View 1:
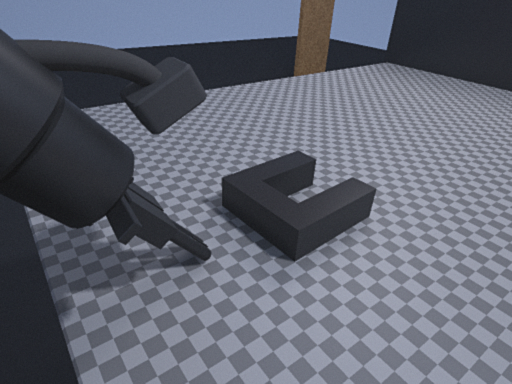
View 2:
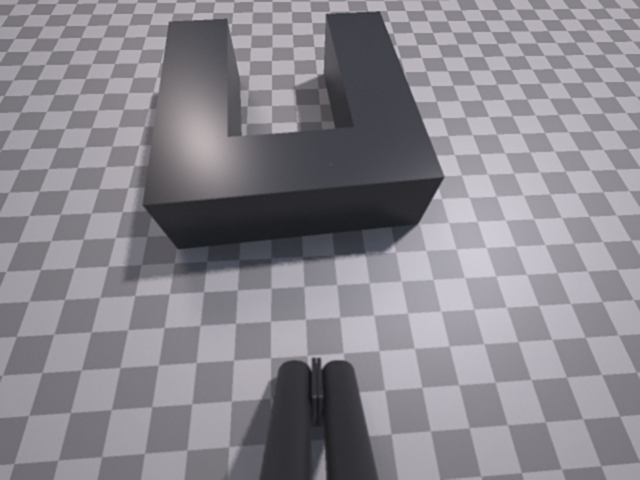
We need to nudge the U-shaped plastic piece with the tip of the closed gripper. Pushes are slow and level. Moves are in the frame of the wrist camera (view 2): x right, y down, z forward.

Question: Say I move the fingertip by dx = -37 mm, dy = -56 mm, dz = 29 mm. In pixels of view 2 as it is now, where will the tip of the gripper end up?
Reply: [229, 210]

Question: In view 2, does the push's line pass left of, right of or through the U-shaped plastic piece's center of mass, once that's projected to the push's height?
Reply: Left of it

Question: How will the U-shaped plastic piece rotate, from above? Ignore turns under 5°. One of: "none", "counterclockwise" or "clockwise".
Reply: clockwise
